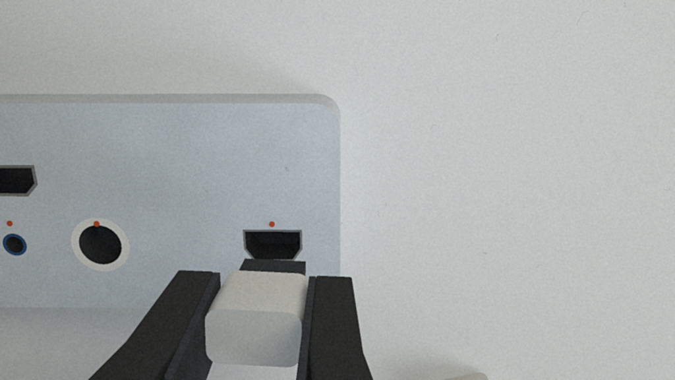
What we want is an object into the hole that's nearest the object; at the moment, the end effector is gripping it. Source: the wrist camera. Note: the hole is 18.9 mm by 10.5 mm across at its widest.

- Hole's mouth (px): x=273, y=245
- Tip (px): x=275, y=274
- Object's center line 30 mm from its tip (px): x=257, y=326
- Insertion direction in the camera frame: [0.02, -0.31, 0.95]
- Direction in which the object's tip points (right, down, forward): [0.04, -0.27, 0.96]
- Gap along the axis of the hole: 21.3 mm
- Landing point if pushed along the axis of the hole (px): x=283, y=246

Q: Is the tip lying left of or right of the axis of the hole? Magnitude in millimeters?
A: Right, 3.4 mm

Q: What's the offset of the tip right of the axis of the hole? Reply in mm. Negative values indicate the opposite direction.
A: 3.4

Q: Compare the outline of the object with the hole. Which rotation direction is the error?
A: Clockwise

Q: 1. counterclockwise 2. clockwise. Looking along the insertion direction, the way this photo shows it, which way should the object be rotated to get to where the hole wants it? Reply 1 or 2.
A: 1

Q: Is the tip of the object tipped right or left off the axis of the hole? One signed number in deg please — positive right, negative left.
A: 2

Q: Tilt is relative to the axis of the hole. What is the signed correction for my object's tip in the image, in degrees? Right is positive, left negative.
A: -2°
